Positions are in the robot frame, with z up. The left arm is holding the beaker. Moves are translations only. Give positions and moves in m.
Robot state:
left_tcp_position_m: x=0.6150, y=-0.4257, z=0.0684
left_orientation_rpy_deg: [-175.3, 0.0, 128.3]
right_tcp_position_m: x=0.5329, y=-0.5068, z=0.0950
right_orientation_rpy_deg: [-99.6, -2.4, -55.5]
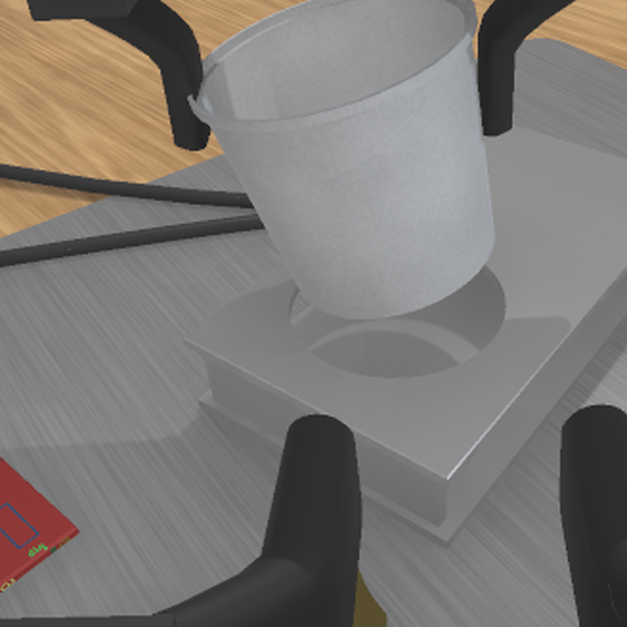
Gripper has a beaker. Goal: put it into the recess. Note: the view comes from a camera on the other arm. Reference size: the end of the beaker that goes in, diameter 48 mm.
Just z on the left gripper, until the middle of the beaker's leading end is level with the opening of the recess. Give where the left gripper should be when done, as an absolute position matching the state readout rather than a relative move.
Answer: x=0.6150, y=-0.4257, z=0.0554
